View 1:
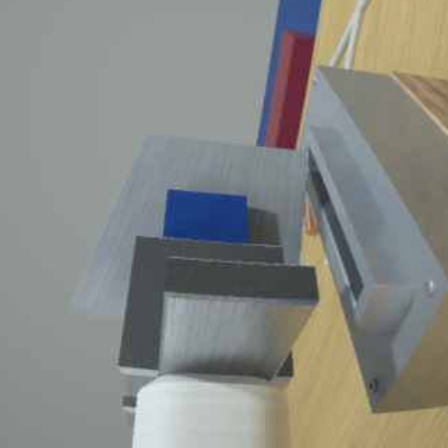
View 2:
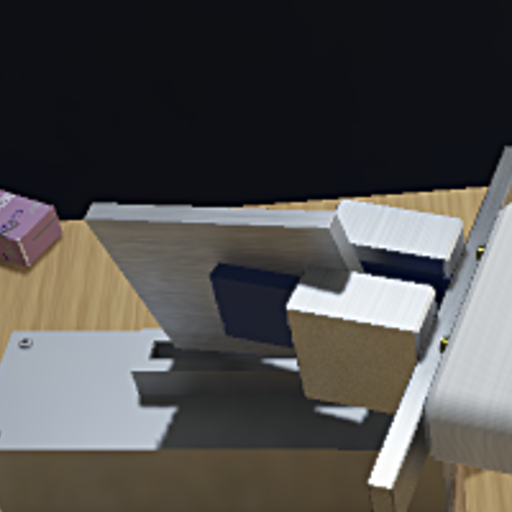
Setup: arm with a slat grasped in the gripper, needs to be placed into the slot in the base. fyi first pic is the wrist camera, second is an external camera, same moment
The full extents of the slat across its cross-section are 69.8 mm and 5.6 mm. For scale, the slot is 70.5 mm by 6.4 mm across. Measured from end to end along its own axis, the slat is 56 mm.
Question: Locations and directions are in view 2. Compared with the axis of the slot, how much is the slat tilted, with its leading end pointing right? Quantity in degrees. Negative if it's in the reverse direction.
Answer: 13

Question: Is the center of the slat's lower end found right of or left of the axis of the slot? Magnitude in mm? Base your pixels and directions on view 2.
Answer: Right, 3.7 mm

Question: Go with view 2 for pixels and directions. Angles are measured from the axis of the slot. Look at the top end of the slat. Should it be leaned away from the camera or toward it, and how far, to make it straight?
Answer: Away from the camera, 3 degrees

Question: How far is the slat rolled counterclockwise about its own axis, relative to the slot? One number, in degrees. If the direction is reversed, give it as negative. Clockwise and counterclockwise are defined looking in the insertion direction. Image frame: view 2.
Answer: -14

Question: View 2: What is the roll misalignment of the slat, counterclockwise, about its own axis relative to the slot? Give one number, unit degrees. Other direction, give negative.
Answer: -14

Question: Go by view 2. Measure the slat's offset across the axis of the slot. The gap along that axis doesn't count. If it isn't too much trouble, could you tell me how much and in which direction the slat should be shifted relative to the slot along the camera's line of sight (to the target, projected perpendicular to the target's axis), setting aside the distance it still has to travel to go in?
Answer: 7.8 mm away from the camera

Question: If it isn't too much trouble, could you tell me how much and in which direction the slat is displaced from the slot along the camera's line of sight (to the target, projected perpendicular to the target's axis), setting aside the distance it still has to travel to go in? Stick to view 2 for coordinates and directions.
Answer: 7.8 mm toward the camera
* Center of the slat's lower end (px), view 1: (301, 238)
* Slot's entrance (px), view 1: (327, 210)
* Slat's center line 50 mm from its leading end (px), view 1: (133, 215)
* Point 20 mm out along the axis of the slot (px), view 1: (261, 205)
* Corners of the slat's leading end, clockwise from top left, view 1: (308, 151), (291, 342), (288, 352), (306, 163)
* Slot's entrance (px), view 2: (273, 350)
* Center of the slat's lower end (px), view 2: (286, 348)
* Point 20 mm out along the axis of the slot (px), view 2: (262, 301)
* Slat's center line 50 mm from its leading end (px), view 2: (215, 231)
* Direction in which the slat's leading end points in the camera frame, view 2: [0.19, 0.56, 0.81]
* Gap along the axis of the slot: 7.5 mm
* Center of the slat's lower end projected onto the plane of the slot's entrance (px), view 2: (289, 366)
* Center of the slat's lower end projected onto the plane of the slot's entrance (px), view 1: (326, 240)
